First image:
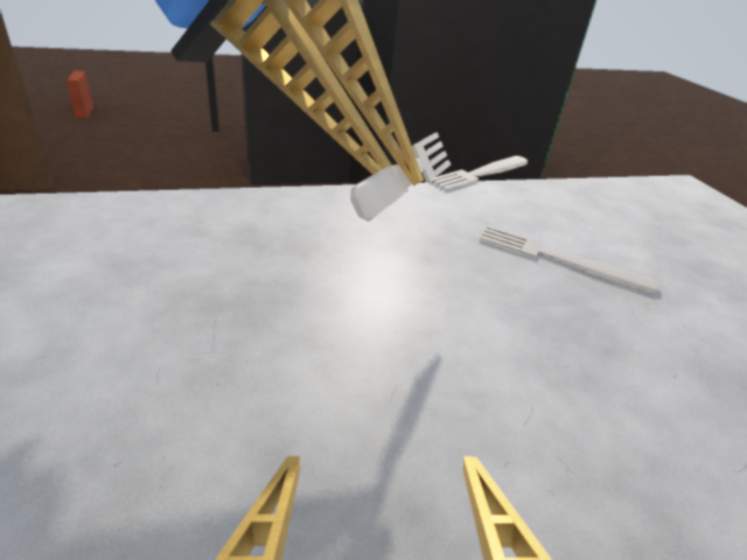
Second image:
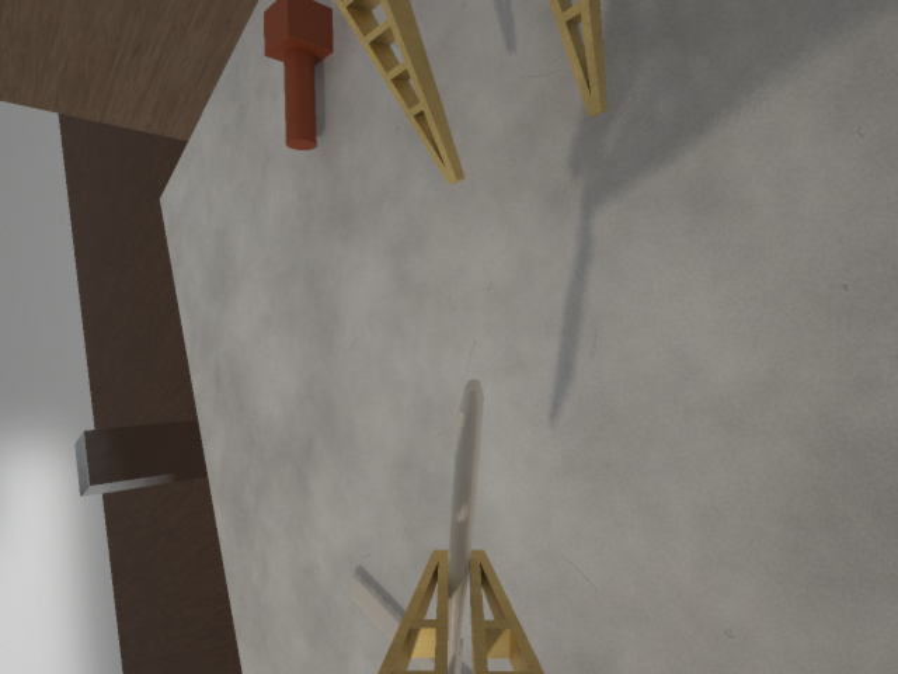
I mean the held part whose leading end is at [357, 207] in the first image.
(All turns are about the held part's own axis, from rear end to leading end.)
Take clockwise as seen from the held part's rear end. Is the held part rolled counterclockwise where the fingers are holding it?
yes

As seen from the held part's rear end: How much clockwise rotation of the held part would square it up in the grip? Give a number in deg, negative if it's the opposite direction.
11

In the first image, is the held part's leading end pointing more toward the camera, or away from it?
toward

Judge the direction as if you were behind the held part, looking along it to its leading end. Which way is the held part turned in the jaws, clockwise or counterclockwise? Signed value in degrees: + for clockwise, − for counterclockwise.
-11

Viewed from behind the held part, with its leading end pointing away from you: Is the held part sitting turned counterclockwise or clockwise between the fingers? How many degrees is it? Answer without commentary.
counterclockwise, 11 deg
